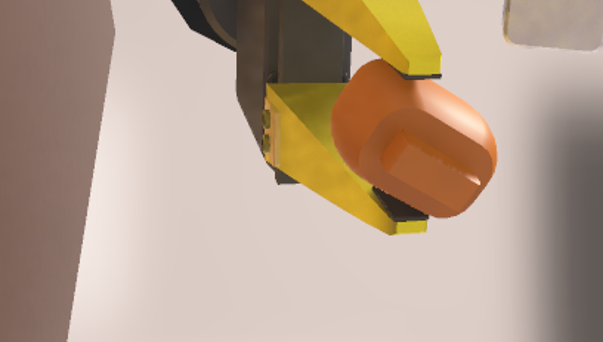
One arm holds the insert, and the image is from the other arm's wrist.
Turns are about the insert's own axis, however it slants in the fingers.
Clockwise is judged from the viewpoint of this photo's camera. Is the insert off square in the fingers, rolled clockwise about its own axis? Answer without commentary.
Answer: Yes
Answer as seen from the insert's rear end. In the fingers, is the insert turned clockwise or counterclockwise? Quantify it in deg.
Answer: 31° counterclockwise
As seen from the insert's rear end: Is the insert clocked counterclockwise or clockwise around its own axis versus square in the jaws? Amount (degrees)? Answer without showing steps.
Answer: 31° counterclockwise
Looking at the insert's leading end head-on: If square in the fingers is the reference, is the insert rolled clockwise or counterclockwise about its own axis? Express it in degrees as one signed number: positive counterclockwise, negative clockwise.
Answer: -31
